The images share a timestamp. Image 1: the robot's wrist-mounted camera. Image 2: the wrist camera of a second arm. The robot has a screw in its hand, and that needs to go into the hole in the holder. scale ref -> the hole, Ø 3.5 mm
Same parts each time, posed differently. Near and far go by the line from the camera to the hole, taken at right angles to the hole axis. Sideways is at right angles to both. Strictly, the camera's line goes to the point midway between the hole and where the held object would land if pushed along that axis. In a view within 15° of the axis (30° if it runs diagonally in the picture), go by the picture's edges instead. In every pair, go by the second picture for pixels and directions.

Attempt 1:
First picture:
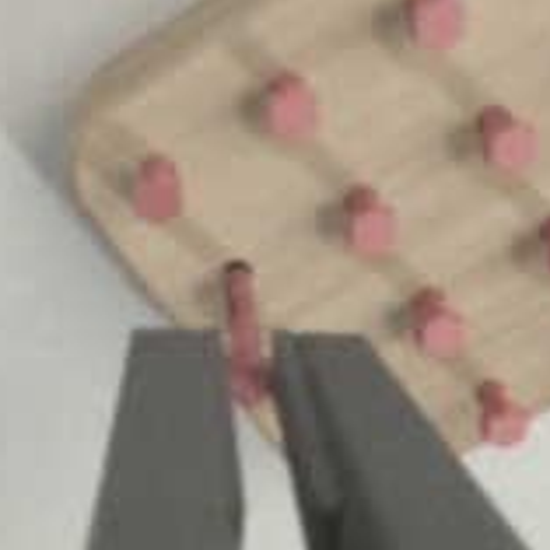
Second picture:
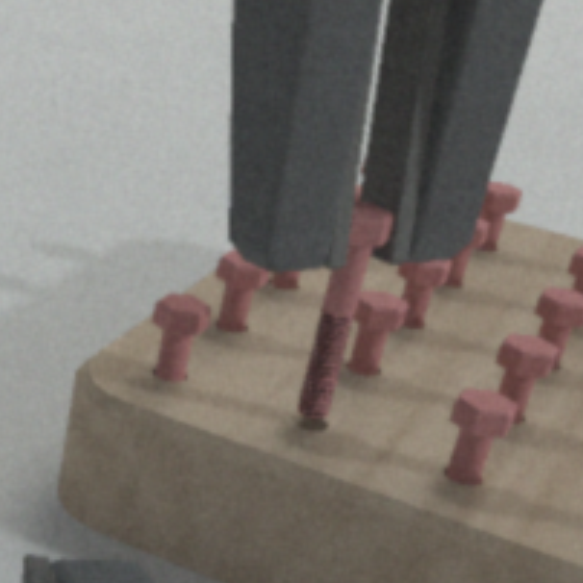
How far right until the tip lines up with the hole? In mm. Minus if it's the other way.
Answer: 0.0

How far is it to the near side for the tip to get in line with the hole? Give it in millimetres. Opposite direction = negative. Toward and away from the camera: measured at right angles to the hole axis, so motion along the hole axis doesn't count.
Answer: 0.0

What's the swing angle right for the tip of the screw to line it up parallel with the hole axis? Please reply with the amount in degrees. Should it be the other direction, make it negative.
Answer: 0

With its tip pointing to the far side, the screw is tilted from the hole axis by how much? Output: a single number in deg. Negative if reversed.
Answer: 0

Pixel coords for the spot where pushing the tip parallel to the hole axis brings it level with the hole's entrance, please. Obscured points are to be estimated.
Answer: (309, 422)

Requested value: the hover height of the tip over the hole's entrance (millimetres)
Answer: 1.1 mm

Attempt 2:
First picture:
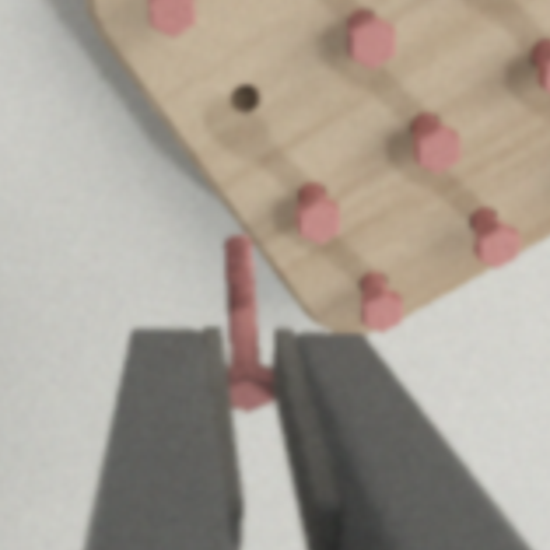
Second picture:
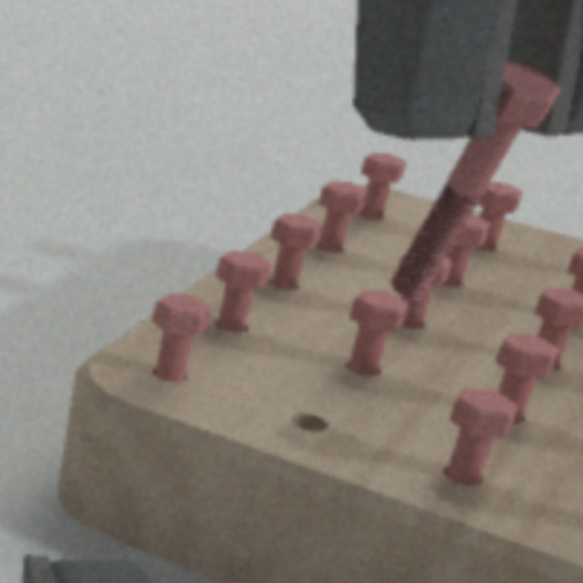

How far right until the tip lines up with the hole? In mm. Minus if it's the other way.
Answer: -5.0

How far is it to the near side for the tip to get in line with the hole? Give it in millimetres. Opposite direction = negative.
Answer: -7.8

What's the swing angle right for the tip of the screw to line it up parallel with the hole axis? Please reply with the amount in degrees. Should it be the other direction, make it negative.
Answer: 12

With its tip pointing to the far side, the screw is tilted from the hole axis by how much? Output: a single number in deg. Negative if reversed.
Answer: 13

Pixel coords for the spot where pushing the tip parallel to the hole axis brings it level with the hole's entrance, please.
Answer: (355, 473)

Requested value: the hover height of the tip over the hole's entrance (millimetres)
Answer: 17.6 mm

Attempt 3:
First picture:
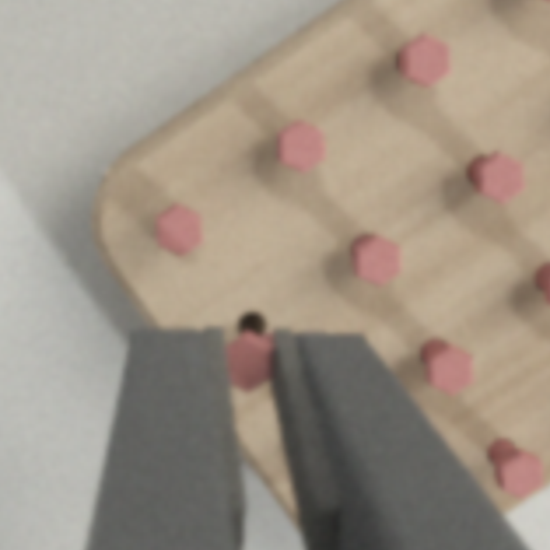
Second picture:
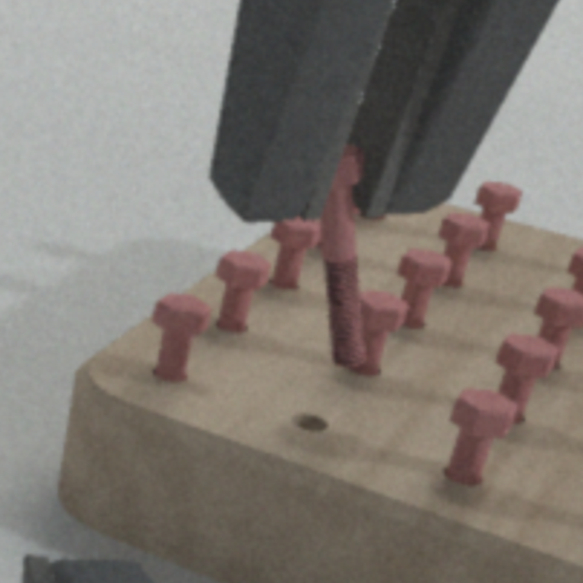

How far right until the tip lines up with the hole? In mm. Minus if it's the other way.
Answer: -2.0

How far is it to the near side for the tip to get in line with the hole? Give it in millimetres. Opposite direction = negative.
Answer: 1.4

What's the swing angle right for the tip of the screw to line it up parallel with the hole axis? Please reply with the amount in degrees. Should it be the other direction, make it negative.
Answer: -17

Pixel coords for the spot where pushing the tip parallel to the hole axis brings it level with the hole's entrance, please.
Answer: (332, 420)

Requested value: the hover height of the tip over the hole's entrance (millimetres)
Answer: 6.3 mm

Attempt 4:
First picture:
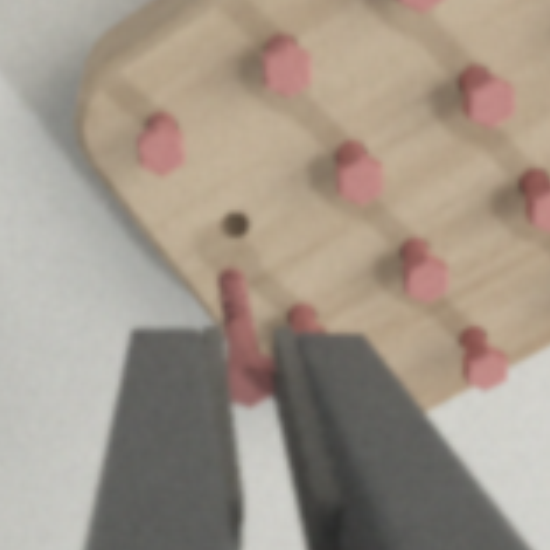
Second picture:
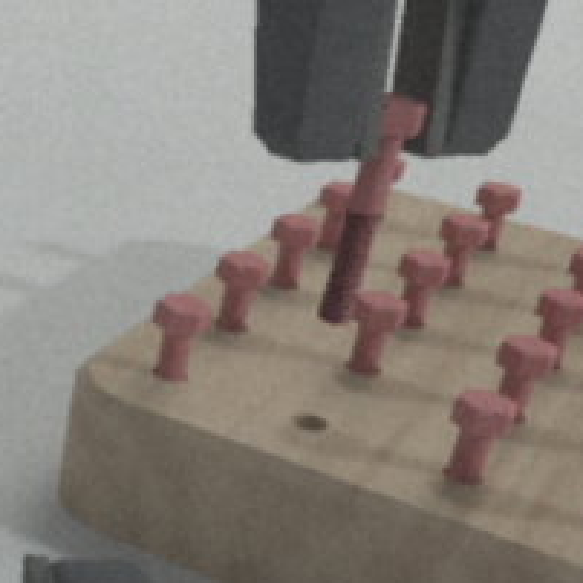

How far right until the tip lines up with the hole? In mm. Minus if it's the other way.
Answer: 0.2

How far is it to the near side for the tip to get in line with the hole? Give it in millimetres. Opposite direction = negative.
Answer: -1.2

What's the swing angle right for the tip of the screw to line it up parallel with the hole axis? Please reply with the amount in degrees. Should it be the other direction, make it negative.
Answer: 1

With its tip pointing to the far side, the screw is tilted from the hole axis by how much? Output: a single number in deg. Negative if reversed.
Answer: -1

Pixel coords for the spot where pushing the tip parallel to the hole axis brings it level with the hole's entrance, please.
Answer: (306, 427)

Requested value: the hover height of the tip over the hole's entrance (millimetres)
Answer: 10.9 mm

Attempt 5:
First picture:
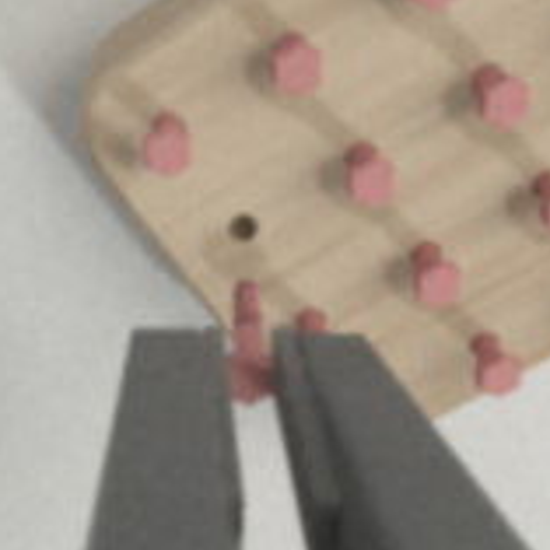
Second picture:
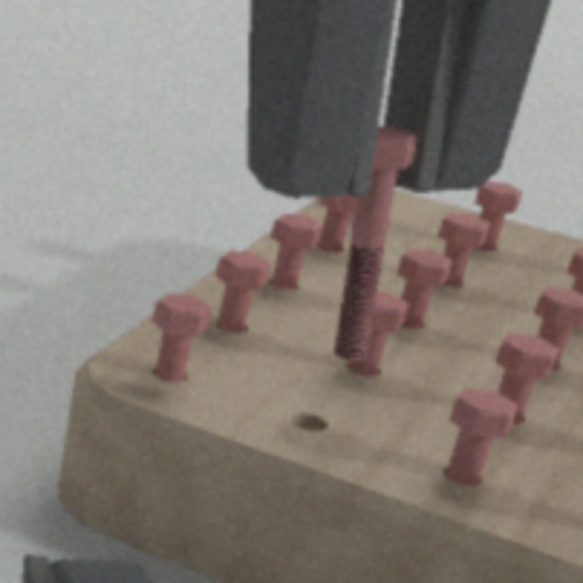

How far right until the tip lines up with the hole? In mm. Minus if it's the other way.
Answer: -2.0

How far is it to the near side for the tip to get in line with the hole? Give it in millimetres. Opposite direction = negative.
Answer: -2.3

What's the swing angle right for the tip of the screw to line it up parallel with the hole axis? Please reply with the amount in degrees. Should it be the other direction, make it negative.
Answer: -5

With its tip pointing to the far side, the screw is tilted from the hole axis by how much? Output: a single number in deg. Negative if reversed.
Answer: -2

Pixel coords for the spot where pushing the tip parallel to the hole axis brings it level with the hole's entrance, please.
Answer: (328, 438)

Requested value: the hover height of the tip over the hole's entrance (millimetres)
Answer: 8.4 mm
